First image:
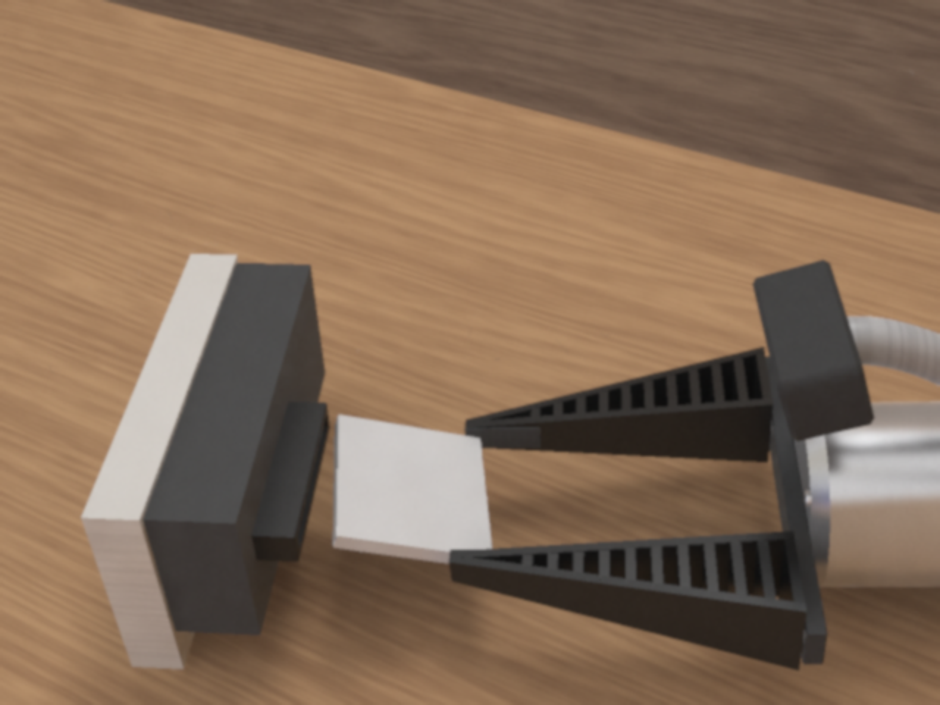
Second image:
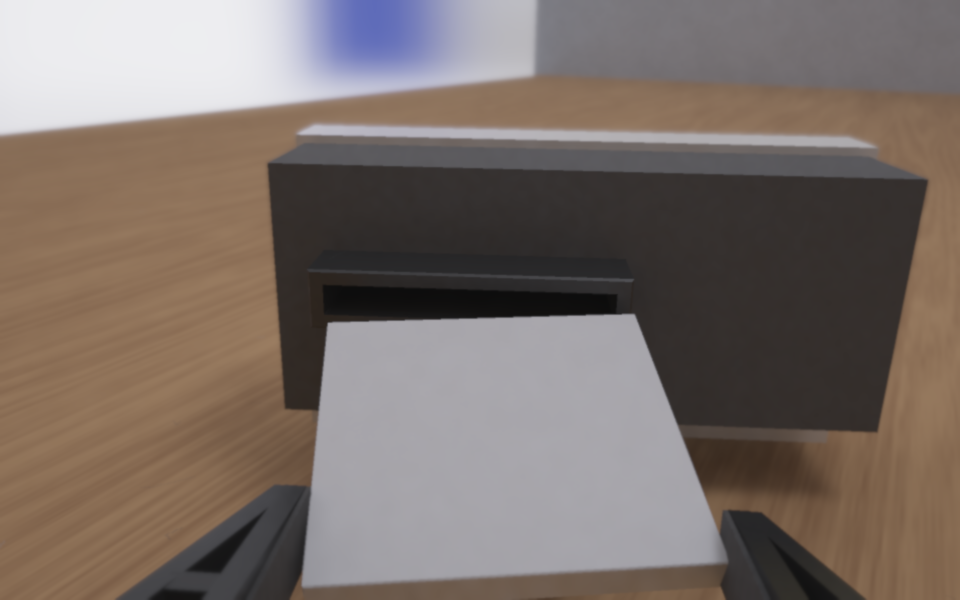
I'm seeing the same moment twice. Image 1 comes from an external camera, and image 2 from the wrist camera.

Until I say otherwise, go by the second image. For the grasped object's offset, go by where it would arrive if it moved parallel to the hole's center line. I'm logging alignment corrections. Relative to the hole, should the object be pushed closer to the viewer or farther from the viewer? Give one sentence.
It should be pushed closer to the viewer.

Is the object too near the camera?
No

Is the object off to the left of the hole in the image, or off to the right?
It's off to the right.

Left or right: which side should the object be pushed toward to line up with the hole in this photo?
left

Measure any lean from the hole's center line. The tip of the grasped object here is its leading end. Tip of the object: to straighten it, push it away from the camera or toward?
Away

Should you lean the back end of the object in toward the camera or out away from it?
toward

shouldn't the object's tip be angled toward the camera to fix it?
no

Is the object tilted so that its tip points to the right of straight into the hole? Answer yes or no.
no
